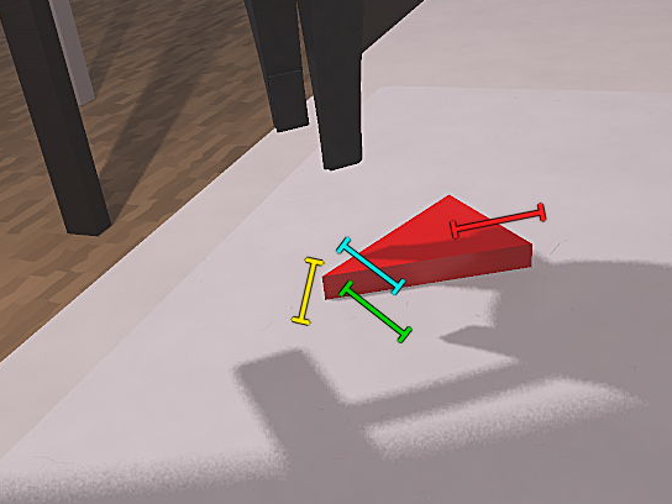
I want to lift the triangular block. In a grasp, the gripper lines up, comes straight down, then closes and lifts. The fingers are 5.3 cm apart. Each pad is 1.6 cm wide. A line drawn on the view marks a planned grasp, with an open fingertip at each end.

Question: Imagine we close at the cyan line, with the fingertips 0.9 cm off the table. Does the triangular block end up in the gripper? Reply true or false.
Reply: true
